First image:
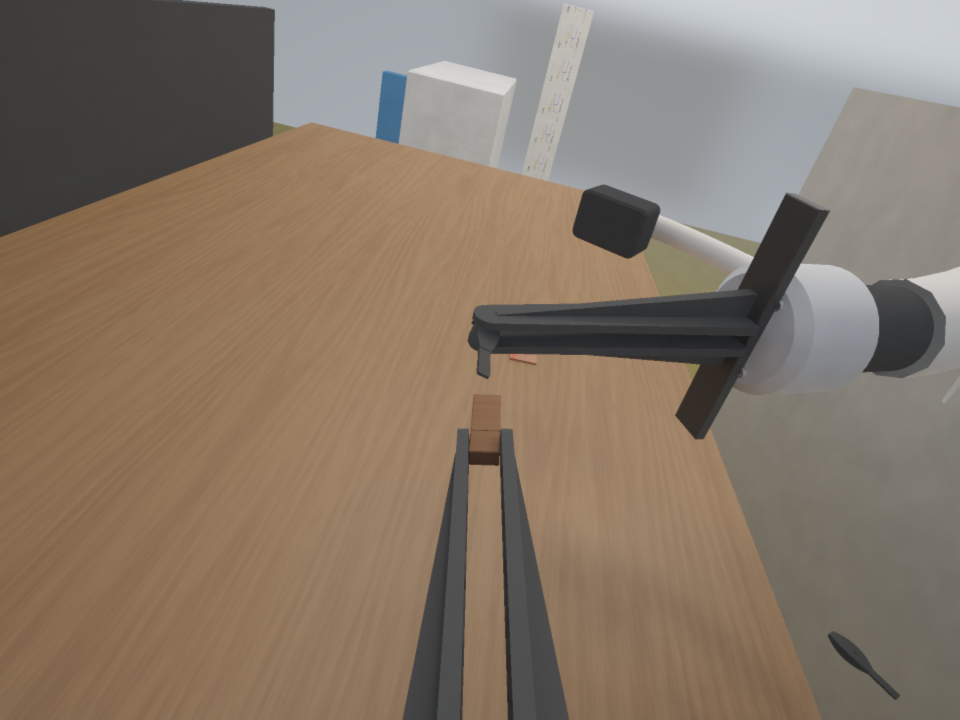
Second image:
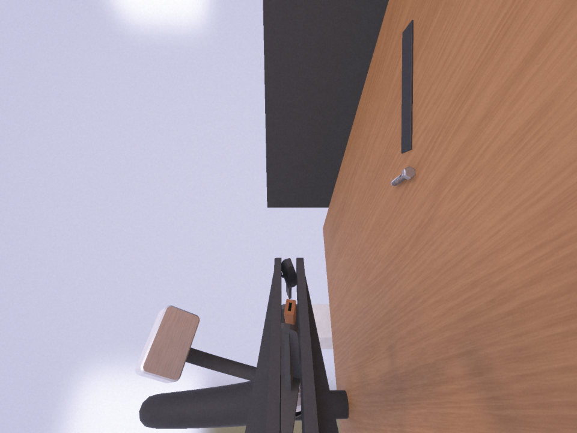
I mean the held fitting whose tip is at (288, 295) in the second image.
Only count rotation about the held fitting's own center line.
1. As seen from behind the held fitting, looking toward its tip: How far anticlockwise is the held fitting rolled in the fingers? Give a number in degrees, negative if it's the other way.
18
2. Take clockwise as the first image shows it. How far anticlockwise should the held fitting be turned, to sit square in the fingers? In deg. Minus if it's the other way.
18
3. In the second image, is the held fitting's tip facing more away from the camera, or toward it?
Away
